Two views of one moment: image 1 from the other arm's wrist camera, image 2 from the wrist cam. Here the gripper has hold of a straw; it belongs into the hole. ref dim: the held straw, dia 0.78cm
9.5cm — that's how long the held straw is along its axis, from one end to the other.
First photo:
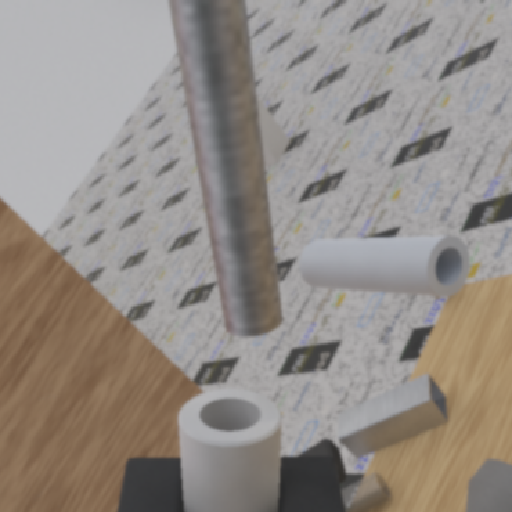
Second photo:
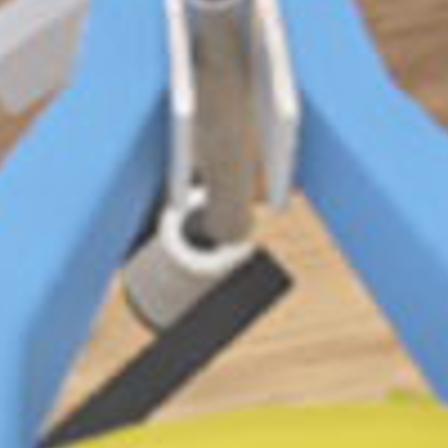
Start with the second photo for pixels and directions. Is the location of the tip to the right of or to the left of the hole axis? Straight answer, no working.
right
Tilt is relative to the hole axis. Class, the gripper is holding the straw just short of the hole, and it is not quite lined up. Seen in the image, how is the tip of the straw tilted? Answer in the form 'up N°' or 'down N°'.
down 6°
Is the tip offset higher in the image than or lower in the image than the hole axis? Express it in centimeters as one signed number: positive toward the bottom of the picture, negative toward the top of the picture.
0.15
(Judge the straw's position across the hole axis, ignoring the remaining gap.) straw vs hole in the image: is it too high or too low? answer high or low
low
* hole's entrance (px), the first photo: [230, 414]
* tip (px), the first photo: [253, 322]
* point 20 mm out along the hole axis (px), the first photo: [228, 280]
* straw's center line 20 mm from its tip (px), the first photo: [231, 166]
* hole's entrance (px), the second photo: [204, 229]
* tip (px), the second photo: [230, 223]
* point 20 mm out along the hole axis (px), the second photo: [213, 206]
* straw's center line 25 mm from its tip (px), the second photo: [227, 176]
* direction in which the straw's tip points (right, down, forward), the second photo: [0.11, 0.36, 0.93]
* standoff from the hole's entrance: 1.34 cm
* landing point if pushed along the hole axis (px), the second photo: [223, 237]
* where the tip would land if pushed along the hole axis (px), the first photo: [252, 408]
